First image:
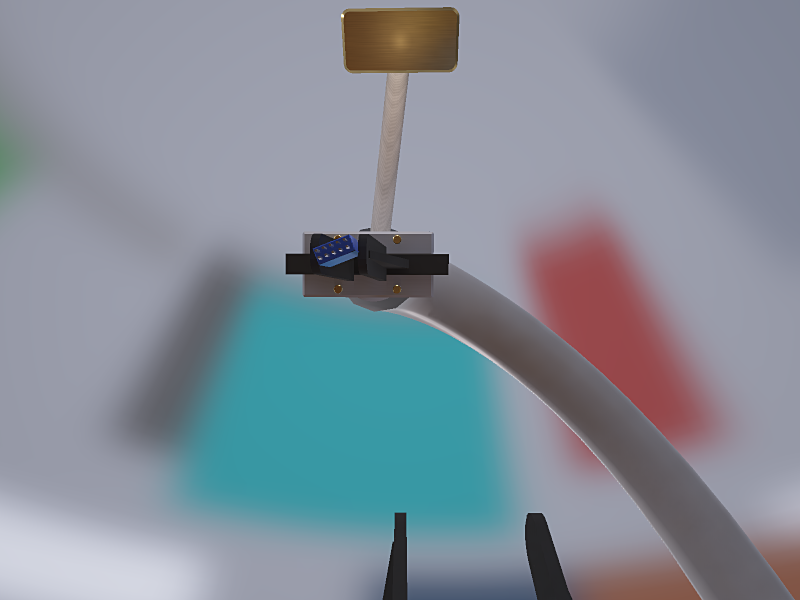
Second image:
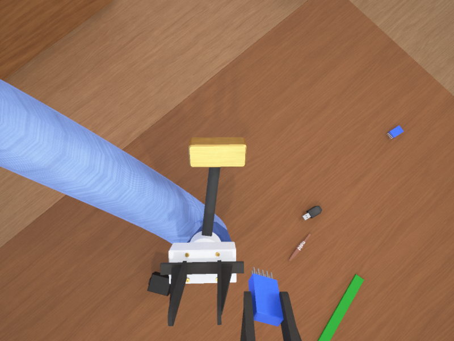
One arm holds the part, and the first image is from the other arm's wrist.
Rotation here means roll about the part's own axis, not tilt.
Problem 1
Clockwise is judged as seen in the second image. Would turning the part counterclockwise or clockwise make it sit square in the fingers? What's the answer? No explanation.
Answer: counterclockwise
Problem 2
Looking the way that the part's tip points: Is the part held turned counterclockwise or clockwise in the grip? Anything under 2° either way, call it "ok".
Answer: clockwise
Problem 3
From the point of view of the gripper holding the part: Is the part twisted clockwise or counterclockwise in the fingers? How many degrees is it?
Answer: clockwise, 21°
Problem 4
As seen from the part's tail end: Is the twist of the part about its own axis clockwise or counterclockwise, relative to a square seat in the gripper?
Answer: clockwise
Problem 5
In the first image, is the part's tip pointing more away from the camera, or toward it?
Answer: toward
